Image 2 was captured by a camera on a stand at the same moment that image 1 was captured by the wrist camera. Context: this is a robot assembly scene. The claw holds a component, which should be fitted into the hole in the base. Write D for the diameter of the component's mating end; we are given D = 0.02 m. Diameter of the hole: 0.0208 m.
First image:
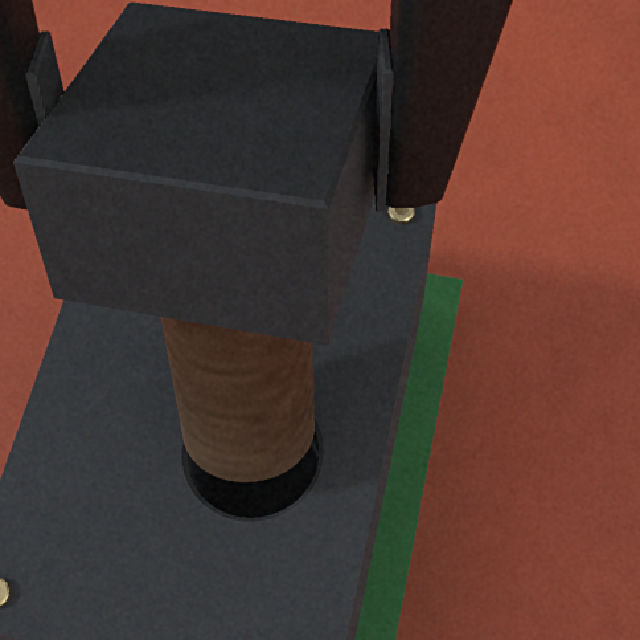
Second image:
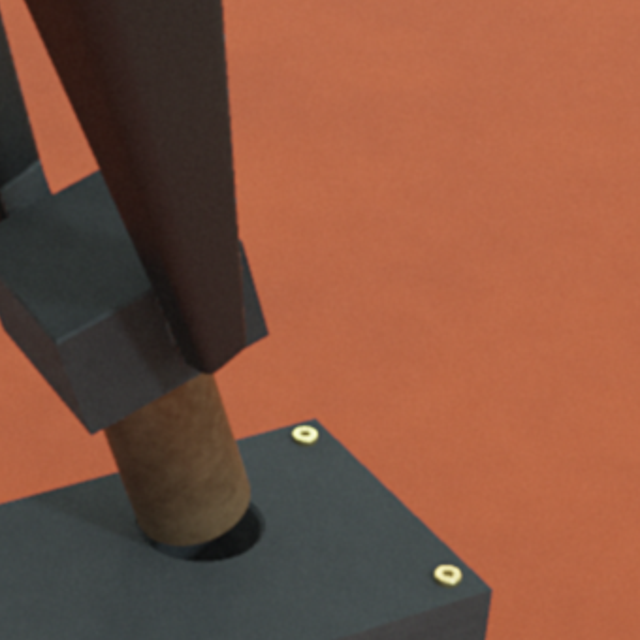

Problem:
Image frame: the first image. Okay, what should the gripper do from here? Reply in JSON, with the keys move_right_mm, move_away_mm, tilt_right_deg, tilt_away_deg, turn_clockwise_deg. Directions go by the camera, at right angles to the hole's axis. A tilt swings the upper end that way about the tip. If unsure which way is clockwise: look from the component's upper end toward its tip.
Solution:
{"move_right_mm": -0.4, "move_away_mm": -1.5, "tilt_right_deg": -8, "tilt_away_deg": -17, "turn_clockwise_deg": 0}
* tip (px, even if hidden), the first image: (249, 434)
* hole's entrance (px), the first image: (252, 451)
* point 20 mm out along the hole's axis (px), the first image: (237, 407)
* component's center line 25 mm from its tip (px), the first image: (238, 319)
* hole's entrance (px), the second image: (200, 523)
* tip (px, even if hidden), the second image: (195, 507)
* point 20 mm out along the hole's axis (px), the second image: (204, 425)
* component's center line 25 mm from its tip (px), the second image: (158, 403)
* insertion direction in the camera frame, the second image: [-0.04, 0.79, 0.61]
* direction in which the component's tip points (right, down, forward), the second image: [0.22, 0.64, 0.73]
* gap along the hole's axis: 4.0 mm
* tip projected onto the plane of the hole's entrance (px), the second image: (194, 526)
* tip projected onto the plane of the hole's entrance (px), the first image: (252, 442)

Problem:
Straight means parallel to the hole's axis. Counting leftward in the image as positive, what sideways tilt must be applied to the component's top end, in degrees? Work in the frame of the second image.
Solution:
-15°
